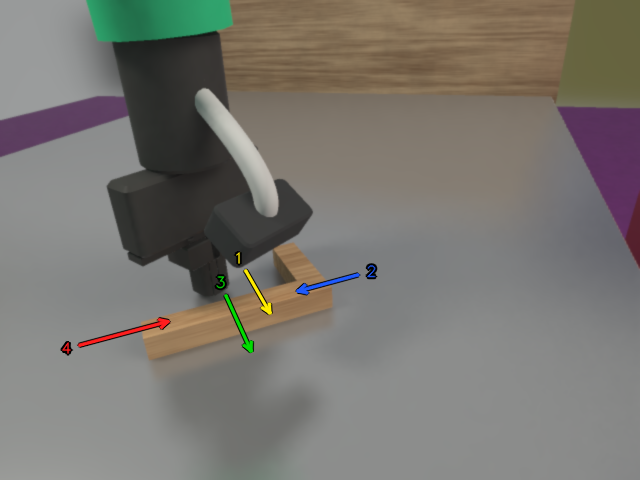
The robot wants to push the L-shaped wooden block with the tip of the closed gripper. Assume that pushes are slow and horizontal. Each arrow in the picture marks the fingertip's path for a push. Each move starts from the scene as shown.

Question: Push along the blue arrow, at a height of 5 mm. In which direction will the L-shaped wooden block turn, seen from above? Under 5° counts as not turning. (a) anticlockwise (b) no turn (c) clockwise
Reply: b

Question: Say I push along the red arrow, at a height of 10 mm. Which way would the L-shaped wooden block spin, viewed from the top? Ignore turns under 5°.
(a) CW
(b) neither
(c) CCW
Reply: b

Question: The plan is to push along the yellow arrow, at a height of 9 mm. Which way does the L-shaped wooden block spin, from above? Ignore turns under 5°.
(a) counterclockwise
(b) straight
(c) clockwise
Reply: b
